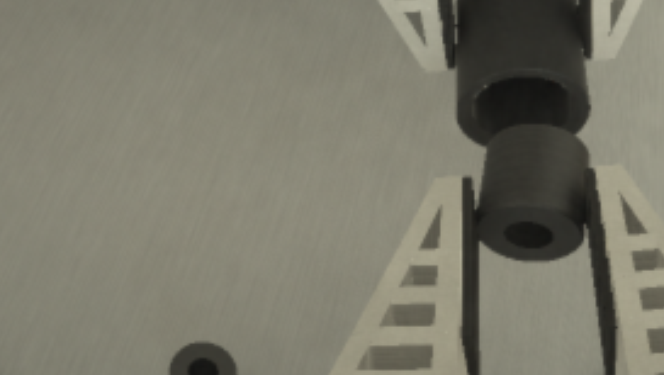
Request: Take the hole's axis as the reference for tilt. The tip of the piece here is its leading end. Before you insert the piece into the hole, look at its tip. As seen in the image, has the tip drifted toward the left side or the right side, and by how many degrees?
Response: The right side, 8.5 degrees
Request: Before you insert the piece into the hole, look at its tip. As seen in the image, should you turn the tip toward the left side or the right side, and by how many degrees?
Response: The left side, 8.5 degrees
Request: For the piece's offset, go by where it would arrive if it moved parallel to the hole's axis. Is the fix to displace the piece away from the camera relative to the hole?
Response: Yes
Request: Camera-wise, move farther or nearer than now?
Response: Farther
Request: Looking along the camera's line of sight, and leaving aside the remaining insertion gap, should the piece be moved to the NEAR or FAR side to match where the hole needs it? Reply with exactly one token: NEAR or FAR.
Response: FAR
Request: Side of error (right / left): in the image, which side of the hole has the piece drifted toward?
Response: Right
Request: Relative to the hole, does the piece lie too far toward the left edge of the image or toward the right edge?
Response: It lies too far toward the right edge.
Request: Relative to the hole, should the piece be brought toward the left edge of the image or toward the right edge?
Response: It should be brought toward the left edge.
